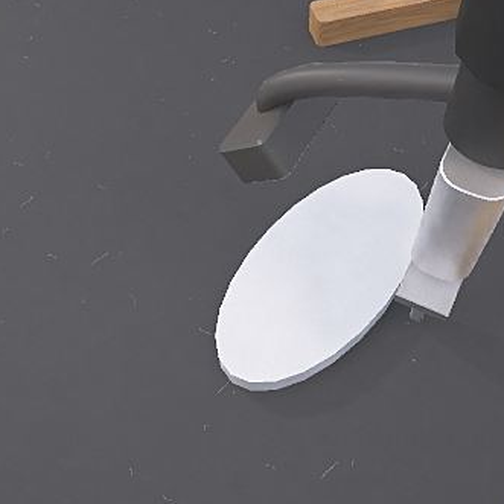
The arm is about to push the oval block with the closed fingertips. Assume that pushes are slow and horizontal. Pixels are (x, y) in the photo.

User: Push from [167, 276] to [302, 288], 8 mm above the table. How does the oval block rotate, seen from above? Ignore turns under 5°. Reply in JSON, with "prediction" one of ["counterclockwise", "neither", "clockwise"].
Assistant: {"prediction": "counterclockwise"}
